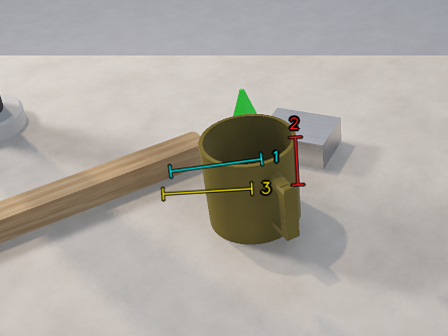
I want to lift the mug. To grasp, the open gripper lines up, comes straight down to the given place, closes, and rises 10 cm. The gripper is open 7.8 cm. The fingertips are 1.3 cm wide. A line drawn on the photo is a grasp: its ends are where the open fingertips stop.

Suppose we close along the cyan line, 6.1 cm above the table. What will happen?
It's held firmly, and lifts cleanly.
